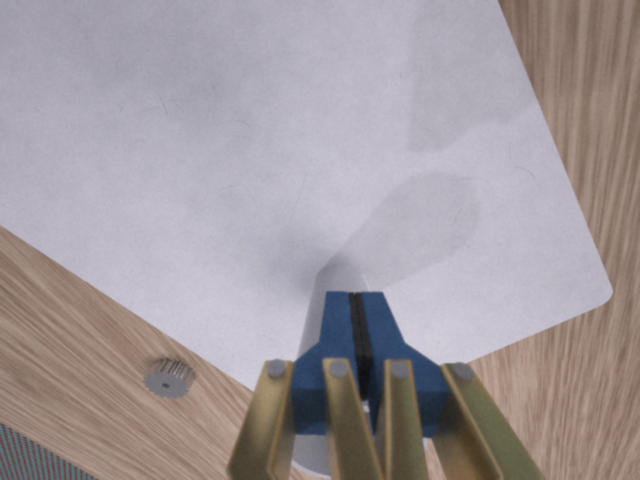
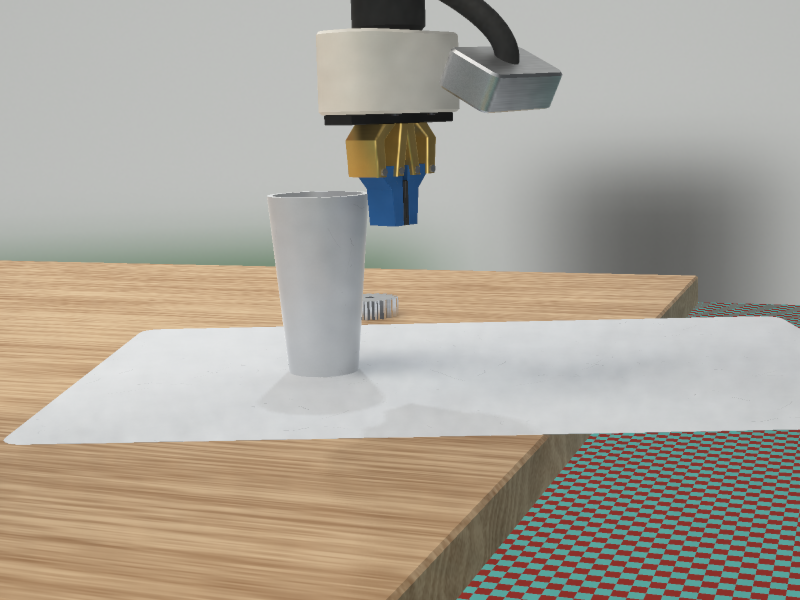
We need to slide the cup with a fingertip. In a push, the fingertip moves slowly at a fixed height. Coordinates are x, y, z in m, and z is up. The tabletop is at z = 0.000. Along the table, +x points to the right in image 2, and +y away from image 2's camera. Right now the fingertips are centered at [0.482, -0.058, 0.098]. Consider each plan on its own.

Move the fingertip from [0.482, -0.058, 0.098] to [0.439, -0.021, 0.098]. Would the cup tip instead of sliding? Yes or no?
Yes

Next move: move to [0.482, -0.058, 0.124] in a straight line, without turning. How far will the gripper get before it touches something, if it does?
All the way

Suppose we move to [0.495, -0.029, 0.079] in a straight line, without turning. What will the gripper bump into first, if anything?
Nothing
